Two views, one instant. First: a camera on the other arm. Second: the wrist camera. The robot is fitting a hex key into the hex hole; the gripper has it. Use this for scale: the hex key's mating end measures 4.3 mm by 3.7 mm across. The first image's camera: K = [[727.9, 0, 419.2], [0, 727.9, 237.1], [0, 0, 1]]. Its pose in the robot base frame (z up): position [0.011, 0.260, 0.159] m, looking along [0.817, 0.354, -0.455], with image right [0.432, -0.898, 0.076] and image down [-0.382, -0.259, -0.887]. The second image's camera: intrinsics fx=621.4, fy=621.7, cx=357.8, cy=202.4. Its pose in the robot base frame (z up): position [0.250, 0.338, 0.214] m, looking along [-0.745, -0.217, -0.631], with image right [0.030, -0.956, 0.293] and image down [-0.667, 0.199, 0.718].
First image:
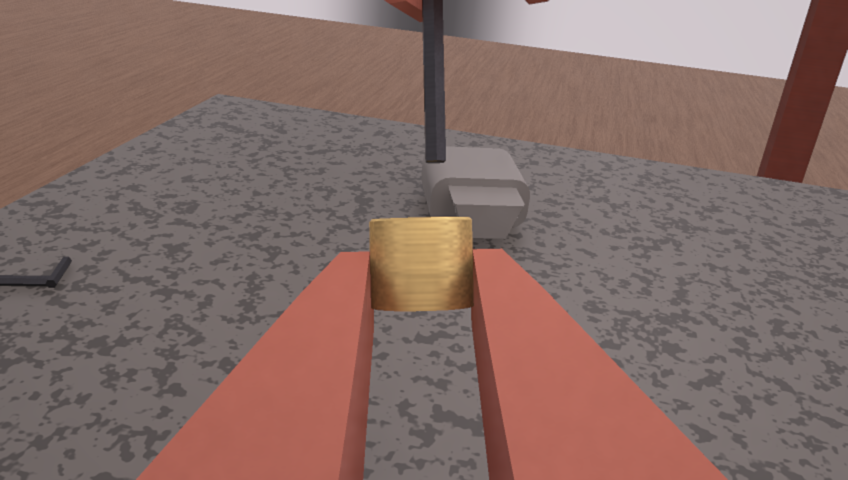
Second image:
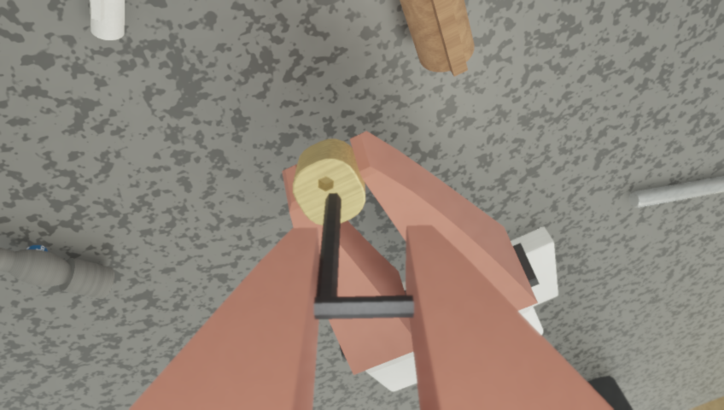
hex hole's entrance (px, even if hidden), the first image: (423, 219)
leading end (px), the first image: (435, 162)
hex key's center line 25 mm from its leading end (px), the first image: (432, 29)
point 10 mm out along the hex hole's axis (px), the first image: (422, 166)
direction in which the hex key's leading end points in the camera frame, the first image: [0.02, 1.00, 0.00]
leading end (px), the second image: (333, 198)
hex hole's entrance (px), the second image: (325, 184)
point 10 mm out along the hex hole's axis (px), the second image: (324, 200)
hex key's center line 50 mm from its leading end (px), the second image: (325, 314)
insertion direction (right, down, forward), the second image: [0.00, -0.44, 0.90]
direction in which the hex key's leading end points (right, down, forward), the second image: [0.00, -0.44, 0.90]
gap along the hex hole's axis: 10.6 mm
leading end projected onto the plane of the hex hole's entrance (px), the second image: (334, 182)
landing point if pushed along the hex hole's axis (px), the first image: (436, 218)
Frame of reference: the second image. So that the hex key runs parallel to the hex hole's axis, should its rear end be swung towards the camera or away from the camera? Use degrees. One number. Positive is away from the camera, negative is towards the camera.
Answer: 0
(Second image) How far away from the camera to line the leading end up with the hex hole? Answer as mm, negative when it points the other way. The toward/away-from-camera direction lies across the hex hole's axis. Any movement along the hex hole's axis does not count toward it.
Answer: 0.9
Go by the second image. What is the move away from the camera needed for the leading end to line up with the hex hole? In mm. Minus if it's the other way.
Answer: 0.9
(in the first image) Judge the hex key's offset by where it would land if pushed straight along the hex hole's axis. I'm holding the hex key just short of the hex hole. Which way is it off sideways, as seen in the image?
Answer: Right.
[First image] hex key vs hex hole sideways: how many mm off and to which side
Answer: 2.5 mm, right
